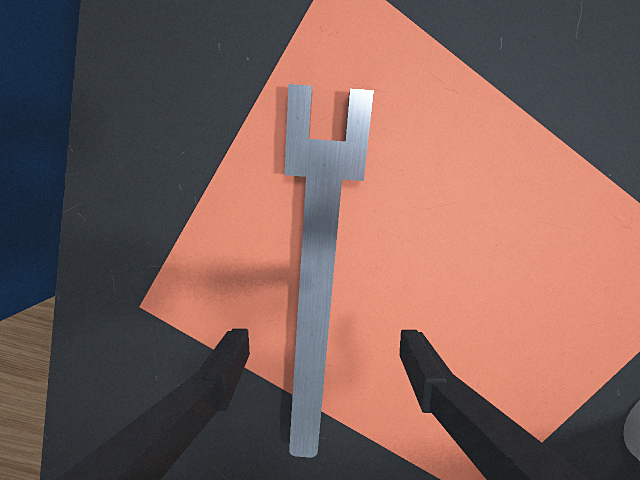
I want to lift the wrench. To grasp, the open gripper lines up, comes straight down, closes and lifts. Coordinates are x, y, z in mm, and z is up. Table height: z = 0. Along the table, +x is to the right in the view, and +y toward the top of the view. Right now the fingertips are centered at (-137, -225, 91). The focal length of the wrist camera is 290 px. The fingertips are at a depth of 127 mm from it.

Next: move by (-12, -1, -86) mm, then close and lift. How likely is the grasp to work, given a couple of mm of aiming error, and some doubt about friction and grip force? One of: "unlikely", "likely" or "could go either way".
likely

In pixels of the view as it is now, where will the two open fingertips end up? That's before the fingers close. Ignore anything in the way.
(262, 274) and (353, 275)

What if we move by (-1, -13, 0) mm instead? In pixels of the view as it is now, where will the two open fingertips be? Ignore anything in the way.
(249, 367) and (396, 368)

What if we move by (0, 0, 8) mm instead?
(244, 352) and (404, 353)
